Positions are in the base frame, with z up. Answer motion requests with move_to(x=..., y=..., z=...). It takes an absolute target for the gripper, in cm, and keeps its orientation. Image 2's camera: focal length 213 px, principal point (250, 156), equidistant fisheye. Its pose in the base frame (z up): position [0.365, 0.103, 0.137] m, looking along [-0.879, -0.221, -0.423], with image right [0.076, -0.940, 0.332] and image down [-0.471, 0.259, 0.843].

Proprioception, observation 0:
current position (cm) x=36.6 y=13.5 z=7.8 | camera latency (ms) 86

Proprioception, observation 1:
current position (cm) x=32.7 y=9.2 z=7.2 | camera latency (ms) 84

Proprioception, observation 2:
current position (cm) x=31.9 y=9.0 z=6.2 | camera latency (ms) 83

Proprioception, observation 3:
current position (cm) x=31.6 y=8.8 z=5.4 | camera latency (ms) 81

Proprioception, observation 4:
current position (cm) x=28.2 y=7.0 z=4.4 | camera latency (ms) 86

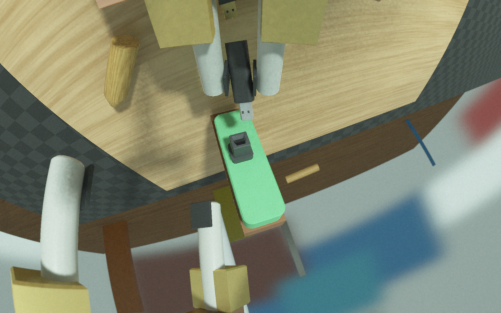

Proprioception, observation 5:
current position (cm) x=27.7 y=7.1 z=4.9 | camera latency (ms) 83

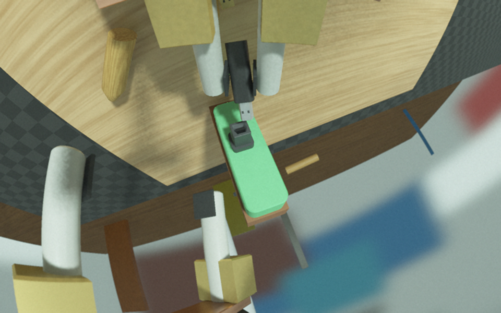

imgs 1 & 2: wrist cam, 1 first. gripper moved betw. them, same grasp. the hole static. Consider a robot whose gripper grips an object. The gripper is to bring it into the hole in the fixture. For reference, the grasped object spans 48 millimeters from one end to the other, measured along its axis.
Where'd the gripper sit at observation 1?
x=32.7 y=9.2 z=7.2
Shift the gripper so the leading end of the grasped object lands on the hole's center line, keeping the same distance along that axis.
move_to(x=27.7, y=7.6, z=4.9)
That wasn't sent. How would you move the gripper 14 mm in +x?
move_to(x=29.1, y=7.1, z=4.9)
